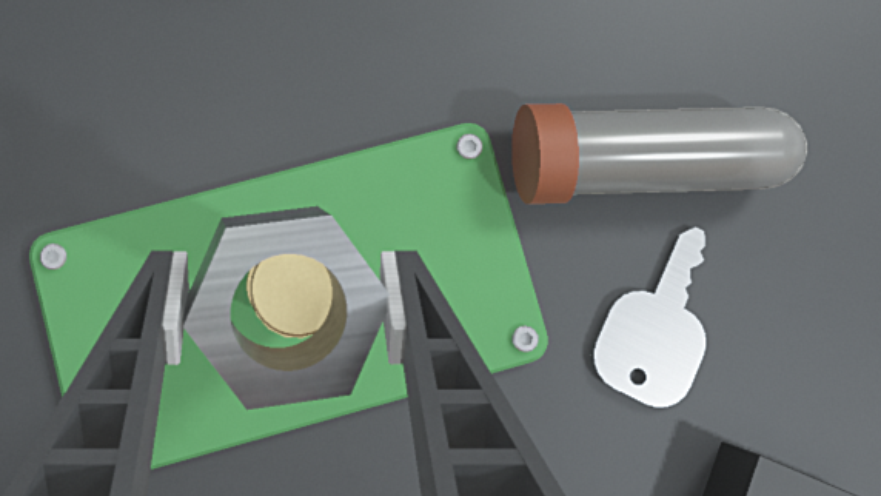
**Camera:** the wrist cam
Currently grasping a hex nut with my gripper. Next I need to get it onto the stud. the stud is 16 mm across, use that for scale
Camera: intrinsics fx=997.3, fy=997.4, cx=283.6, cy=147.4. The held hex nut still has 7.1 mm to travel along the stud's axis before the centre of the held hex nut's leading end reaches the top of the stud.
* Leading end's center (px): (278,294)
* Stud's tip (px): (297,288)
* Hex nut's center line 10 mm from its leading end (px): (286,307)
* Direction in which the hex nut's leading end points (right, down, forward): [-0.11, -0.04, 0.99]
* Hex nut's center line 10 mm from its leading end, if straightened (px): (281,296)
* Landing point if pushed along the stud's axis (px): (277,293)
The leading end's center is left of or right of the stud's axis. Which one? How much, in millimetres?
Left, 3.3 mm
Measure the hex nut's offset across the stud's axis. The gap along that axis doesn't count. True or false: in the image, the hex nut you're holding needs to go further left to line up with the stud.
False
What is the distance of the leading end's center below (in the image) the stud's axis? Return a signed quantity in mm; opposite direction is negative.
0.8
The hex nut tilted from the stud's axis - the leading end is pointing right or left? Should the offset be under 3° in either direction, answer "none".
Left
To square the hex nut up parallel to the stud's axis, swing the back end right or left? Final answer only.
Left
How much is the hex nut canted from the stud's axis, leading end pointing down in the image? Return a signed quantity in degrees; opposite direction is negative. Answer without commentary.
-9
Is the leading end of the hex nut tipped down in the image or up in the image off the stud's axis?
Up
